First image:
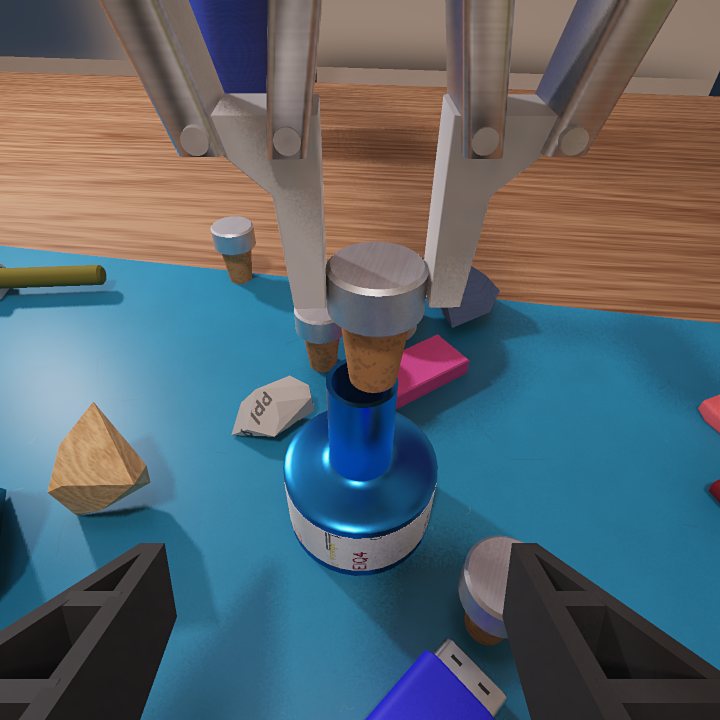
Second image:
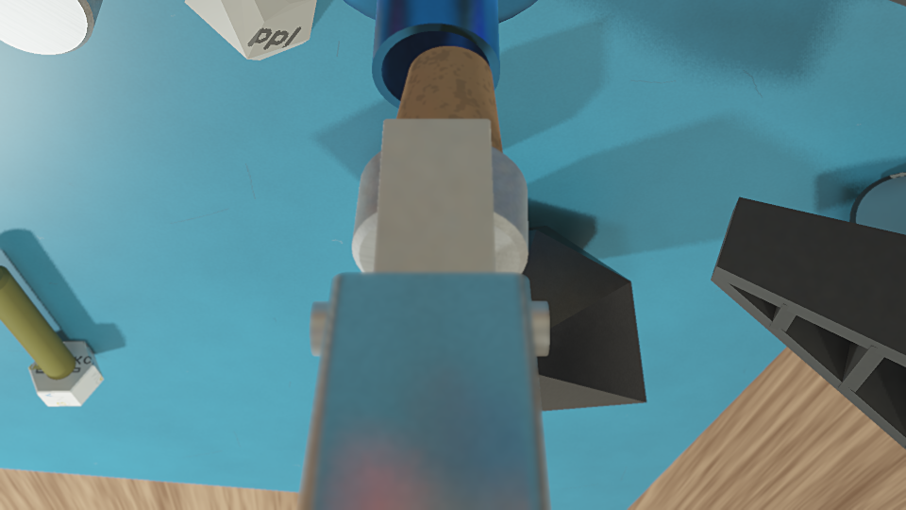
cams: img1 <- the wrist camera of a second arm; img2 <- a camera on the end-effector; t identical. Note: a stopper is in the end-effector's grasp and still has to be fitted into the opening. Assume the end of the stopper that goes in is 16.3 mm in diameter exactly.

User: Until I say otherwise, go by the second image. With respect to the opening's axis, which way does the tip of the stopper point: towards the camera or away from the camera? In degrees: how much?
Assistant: 0 degrees
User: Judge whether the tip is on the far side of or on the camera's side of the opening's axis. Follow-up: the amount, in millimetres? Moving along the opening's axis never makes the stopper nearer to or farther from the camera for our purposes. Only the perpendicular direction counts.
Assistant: camera's side, 2.8 mm
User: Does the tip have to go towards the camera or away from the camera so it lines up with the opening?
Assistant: away
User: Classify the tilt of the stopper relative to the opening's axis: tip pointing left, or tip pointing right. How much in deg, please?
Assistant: right, 2 degrees
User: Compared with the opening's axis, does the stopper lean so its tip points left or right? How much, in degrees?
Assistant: right, 2 degrees
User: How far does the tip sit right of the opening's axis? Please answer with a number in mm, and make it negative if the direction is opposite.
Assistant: 2.2
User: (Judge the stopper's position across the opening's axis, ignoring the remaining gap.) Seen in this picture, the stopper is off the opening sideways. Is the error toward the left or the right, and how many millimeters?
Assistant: Toward the right, 2.2 mm
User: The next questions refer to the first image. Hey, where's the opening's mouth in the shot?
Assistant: [362, 380]
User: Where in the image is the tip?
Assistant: [373, 376]
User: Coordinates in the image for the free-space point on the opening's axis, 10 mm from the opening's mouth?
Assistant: [362, 353]
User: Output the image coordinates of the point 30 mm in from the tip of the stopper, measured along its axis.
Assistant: [376, 277]
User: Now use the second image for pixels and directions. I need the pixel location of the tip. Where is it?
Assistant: [450, 78]
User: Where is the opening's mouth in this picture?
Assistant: [436, 73]
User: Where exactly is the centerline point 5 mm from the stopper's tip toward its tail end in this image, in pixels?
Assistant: [448, 102]
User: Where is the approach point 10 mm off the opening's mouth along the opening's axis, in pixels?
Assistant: [435, 120]
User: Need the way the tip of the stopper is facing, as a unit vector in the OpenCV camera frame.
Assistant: [0.04, -0.81, 0.58]
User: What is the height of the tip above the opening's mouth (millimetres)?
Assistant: 4.0 mm
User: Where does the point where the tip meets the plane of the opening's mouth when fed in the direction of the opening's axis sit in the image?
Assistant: [450, 59]
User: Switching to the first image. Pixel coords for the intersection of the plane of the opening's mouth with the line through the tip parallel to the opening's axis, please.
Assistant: [372, 386]
